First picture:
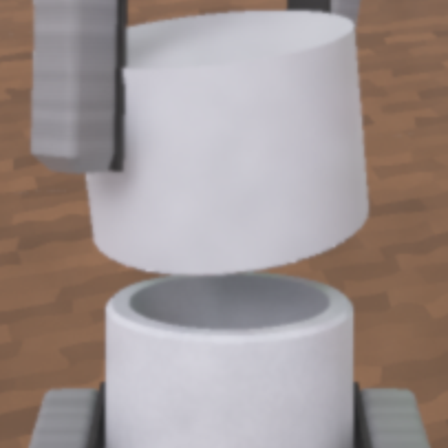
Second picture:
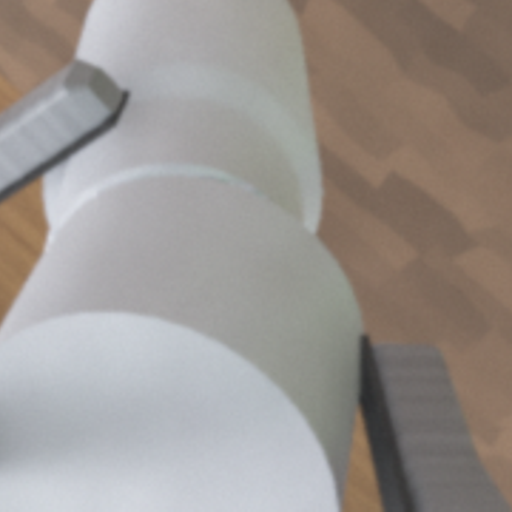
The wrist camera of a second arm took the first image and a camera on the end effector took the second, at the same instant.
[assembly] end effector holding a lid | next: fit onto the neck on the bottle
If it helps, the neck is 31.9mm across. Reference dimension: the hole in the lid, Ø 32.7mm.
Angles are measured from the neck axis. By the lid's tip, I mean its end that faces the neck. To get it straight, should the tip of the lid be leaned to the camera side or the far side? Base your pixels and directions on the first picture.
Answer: Lean it 10° to the camera side.
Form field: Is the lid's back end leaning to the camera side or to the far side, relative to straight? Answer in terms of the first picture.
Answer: The back end leans 10° to the camera side.
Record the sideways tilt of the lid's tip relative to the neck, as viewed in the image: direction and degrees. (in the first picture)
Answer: Right, 6°
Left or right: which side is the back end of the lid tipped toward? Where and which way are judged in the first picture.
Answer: Left
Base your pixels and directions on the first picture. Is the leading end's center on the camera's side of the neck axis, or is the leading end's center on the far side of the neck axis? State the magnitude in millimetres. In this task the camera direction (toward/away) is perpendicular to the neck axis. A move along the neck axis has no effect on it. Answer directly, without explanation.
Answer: far side, 3 mm
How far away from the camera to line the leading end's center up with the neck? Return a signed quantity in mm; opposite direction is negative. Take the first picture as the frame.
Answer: -3
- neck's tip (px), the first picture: (229, 299)
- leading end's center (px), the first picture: (230, 218)
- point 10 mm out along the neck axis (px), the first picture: (229, 222)
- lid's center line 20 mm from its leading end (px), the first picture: (215, 72)
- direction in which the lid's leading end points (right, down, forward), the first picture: [0.10, 0.98, 0.17]
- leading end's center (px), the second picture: (196, 324)
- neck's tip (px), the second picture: (175, 290)
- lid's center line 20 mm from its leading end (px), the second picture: (151, 452)
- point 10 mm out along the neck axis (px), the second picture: (171, 341)
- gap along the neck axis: 10 mm
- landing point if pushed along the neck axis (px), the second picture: (198, 275)
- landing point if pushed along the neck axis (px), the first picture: (230, 292)
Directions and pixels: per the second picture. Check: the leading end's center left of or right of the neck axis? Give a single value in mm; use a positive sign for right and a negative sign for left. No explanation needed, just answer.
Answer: +3
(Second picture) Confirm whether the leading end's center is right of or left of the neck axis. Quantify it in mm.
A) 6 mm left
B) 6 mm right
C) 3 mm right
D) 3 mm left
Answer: C
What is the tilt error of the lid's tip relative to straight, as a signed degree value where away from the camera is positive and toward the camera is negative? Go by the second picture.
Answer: -3°
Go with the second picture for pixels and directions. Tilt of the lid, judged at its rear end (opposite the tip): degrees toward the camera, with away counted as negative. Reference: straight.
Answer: -3°
